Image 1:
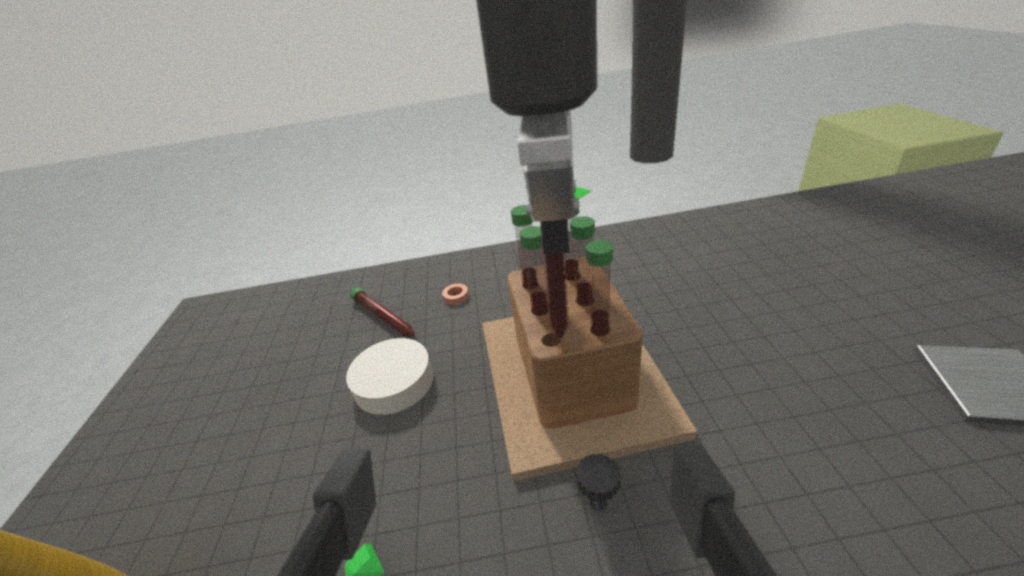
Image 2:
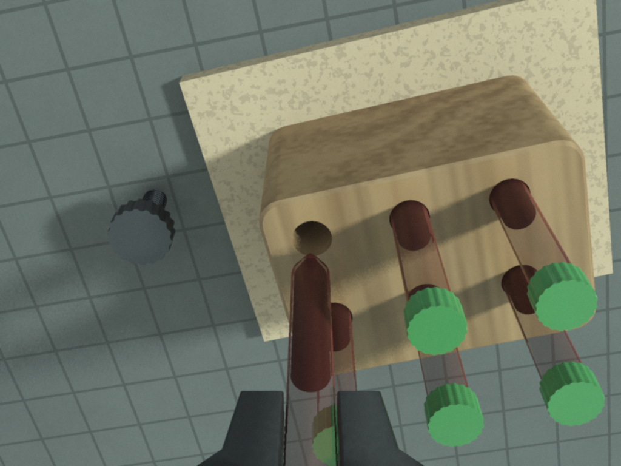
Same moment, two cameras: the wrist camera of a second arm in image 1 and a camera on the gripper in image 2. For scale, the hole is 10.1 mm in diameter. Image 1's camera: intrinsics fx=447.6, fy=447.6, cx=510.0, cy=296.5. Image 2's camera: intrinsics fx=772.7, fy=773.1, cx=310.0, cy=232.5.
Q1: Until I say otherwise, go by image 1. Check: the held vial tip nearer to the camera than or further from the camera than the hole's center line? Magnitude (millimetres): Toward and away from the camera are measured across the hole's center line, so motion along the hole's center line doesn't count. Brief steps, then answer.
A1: Image 1: tip at (560, 337), hole at (551, 339)
Image 2: tip at (310, 257), hole at (312, 238)
Let g be the gap along the axis, d the offset away from image 1's camera, and s the offset to the right in image 1
s ≈ 4.5 mm
In image 1 it looks 0.6 mm out along the axis: 0.74 g + 0.67 d - 0.01 s = 0.6
In image 2 it looks -0.4 mm across the axis (right is positive): 1.0 d + 0.04 s = -0.4
Solving: g = 1.4 mm, d = -0.6 mm
Answer: Nearer, 0.6 mm

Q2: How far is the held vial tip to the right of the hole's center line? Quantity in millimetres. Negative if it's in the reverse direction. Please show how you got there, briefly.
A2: Tip at (560, 337), hole at (551, 339)
Gap along the axis ≈ 1.4 mm
Pushed straight in, it lands at (560, 339)
Its miss has a component of 9.2 px to the right
Scale that way ≈ 2.05 px/mm
Offset = 9.2 / 2.05 = 4.5 mm
Answer: 4.5
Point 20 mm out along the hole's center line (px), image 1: (548, 307)
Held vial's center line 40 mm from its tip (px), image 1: (555, 269)
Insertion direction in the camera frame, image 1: [0.12, 0.80, 0.59]
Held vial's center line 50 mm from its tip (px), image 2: (310, 386)
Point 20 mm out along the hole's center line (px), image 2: (312, 281)
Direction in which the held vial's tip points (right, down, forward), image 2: [0.00, -0.48, 0.88]
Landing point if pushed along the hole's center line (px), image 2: (310, 254)
